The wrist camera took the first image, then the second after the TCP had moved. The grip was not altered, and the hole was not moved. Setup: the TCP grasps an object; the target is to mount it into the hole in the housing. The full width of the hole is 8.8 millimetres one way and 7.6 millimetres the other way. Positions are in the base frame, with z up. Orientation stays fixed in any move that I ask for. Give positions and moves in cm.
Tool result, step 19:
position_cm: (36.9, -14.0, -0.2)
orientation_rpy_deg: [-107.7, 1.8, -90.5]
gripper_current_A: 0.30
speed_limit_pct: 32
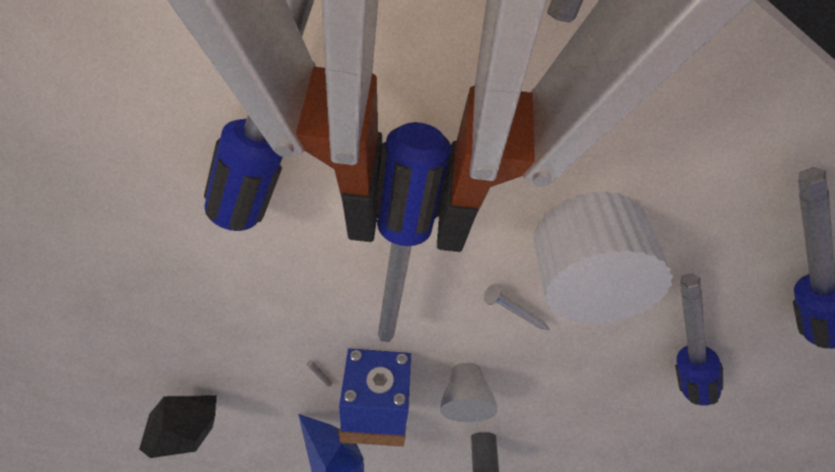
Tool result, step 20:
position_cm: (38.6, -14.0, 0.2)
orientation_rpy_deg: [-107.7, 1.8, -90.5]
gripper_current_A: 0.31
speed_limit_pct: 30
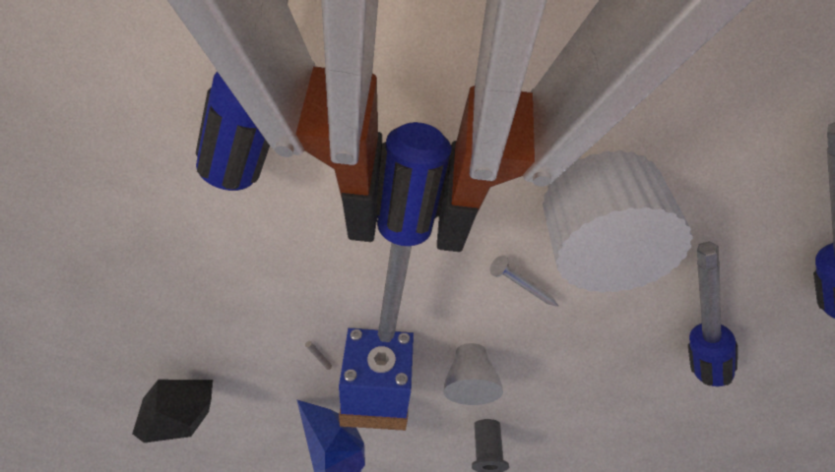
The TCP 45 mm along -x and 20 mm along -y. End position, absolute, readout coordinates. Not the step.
(34.1, -16.0, 0.2)
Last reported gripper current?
0.31 A
